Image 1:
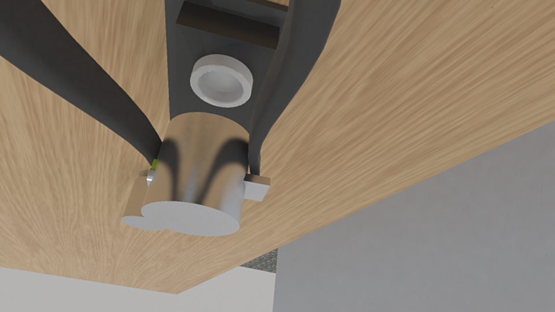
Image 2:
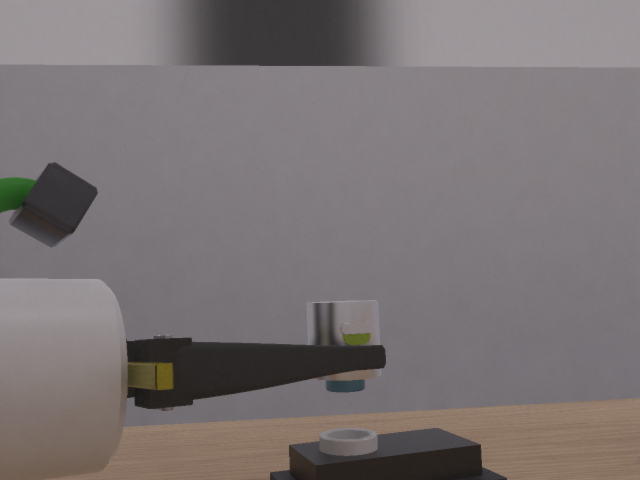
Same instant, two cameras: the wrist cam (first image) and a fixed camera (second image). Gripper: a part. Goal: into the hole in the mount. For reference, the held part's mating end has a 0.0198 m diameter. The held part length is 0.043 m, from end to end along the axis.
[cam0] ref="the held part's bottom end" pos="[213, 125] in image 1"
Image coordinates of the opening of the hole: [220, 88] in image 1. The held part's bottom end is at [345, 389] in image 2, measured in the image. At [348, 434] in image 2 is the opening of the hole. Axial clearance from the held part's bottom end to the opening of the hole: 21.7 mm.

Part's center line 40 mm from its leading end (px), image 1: [193, 212]
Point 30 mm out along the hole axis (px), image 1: [208, 141]
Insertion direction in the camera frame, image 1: [0.09, -0.85, 0.51]
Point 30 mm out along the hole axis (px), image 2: [345, 372]
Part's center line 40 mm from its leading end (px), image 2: [342, 308]
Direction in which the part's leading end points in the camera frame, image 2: [0.03, 1.00, -0.07]
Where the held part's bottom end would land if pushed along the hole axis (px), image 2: [347, 433]
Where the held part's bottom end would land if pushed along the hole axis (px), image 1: [221, 88]
